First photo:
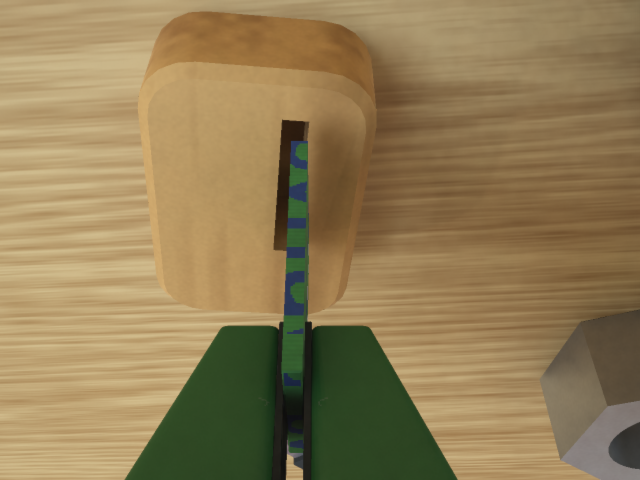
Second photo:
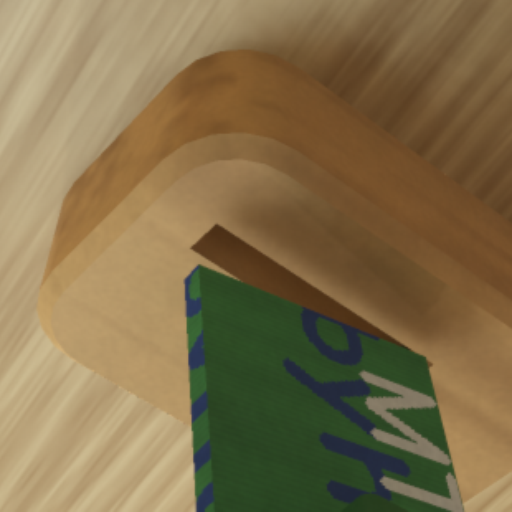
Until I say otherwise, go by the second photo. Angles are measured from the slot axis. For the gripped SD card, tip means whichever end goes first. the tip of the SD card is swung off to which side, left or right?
left

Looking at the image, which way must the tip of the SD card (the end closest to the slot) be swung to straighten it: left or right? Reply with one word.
right

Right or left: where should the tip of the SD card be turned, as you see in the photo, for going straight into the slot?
right

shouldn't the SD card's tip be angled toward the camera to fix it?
no

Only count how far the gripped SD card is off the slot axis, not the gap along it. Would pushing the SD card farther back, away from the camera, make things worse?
No

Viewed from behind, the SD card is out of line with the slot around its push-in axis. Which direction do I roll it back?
Clockwise
